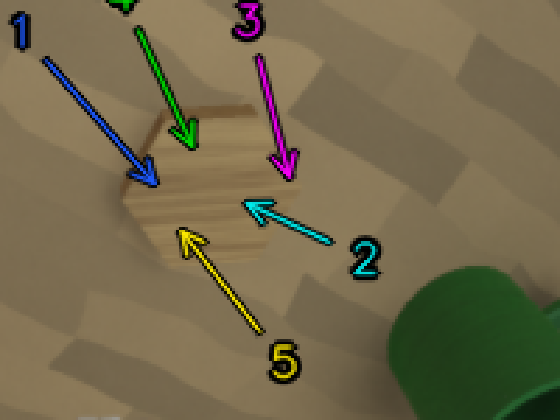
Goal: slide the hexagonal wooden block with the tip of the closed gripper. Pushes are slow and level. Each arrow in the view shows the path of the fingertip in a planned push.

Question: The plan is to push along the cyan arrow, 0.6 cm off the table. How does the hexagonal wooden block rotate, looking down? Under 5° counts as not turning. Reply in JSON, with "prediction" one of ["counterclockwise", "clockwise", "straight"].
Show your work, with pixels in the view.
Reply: The push goes from [329, 242] to [247, 203].
In the view, it goes mostly left.
The center of mass is at [210, 186].
The push's line passes through the center of mass.
Pushing left, through the center of mass, slides it with almost no turn.
Answer: {"prediction": "straight"}
